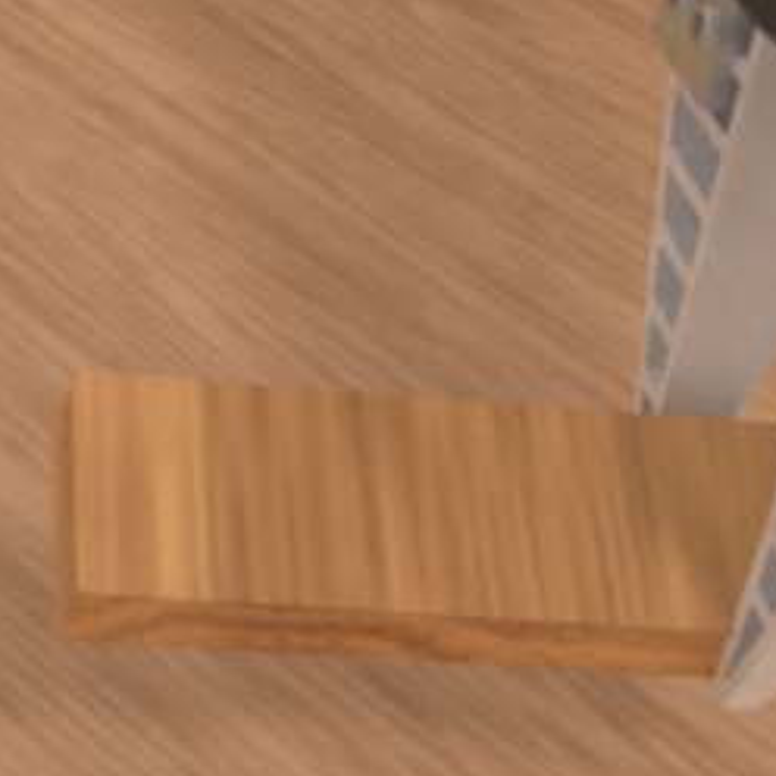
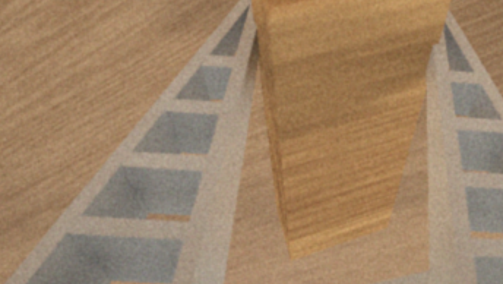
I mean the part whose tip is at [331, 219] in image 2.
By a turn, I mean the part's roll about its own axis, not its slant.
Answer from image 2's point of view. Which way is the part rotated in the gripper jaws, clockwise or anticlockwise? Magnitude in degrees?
anticlockwise, 22 degrees

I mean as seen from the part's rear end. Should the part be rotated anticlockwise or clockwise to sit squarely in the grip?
clockwise

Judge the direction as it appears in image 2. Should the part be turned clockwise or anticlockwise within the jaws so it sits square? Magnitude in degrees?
clockwise, 22 degrees
